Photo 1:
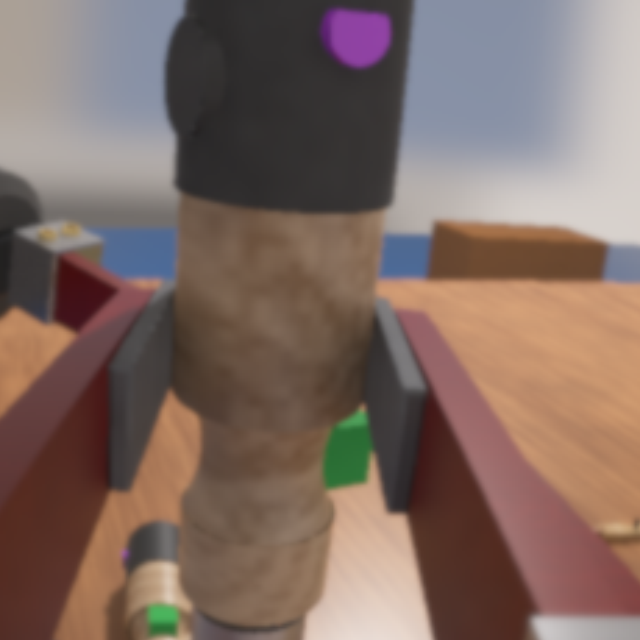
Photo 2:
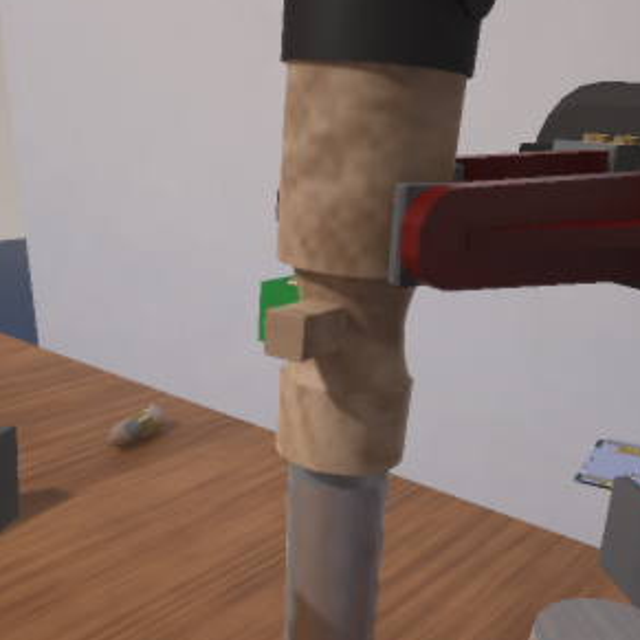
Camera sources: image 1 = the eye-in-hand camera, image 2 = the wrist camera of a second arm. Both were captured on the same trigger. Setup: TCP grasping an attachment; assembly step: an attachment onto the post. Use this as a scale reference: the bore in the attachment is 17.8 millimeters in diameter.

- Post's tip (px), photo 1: (250, 598)
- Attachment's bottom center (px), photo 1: (251, 581)
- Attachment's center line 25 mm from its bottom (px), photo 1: (263, 430)
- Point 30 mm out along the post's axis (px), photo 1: (265, 413)
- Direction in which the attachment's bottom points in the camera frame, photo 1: [-0.08, 0.94, 0.34]
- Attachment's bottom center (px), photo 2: (339, 450)
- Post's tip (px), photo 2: (338, 467)
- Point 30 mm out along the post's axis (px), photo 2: (348, 290)
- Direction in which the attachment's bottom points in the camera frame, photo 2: [-0.08, 0.90, 0.42]
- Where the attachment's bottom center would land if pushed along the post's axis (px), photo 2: (338, 467)
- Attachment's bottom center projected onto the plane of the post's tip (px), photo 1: (250, 598)
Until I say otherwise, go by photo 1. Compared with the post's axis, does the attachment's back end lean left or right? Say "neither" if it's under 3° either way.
neither
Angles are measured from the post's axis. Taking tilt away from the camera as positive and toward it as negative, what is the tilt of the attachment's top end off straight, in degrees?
-2.7°
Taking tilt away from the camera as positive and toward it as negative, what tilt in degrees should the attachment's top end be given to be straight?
+2.7°
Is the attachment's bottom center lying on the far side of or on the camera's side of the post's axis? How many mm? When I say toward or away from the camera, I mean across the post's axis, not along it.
0.1 mm to the far side
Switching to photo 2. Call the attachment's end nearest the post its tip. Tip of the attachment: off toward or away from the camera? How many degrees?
Toward, 1.6°
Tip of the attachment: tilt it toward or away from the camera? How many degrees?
Away, 1.6°
